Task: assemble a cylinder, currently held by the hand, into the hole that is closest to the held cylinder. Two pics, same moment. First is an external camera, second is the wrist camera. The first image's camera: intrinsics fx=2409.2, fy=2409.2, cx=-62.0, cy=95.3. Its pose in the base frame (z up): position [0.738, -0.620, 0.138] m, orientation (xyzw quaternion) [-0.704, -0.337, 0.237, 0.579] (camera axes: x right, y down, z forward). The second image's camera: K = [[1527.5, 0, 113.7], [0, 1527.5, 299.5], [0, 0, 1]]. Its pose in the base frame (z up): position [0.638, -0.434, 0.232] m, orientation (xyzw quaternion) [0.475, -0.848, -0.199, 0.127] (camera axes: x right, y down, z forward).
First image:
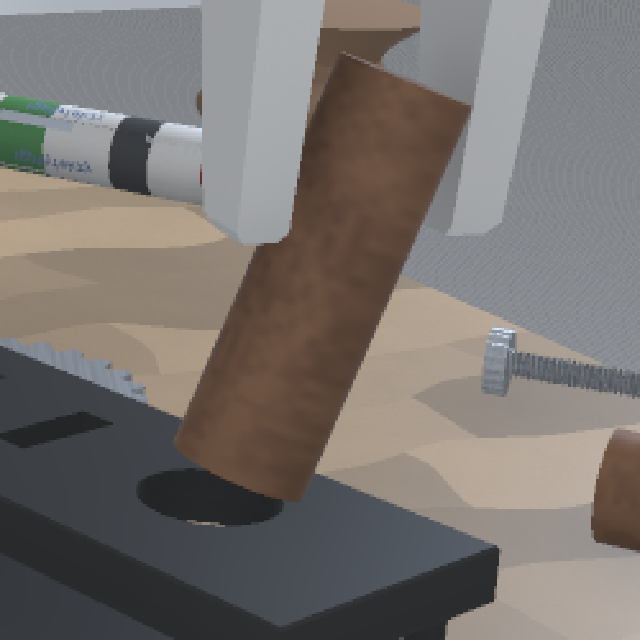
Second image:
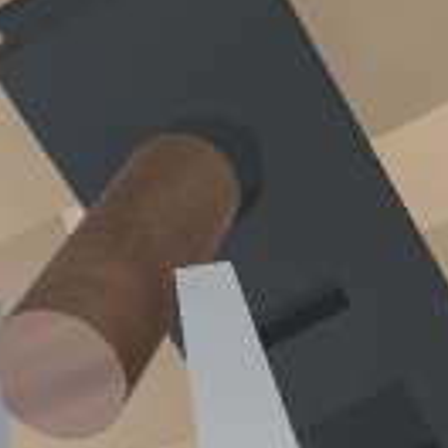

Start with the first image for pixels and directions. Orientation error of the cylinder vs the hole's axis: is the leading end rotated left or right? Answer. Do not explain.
left
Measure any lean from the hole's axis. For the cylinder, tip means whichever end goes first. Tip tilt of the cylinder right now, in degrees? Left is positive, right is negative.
+18°
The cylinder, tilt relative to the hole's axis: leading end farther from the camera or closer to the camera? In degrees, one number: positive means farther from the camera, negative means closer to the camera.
-9
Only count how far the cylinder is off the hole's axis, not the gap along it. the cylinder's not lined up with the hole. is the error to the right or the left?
to the right
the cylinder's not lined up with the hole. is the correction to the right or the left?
to the left
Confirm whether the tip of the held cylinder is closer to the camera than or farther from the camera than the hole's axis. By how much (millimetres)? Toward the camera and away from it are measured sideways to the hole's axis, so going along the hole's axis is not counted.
2.2 mm farther
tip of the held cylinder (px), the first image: [237, 469]
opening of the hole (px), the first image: [209, 496]
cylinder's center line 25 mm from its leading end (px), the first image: [317, 285]
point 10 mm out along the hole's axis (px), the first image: [216, 419]
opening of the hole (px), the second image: [205, 174]
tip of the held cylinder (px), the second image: [181, 189]
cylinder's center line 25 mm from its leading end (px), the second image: [128, 268]
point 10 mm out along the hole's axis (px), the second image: [210, 201]
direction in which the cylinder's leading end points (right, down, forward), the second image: [0.31, -0.47, 0.82]
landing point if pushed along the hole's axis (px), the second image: [179, 180]
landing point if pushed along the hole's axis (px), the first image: [235, 492]
